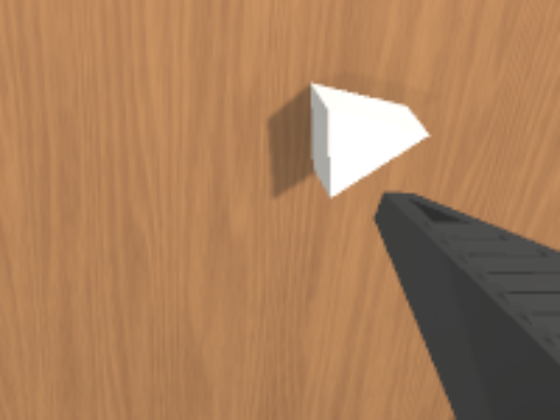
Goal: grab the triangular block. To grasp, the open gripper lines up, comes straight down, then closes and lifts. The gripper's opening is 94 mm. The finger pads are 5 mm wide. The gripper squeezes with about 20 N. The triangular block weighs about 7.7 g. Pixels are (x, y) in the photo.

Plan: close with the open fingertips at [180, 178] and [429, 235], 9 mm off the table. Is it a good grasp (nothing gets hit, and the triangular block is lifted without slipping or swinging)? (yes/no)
no
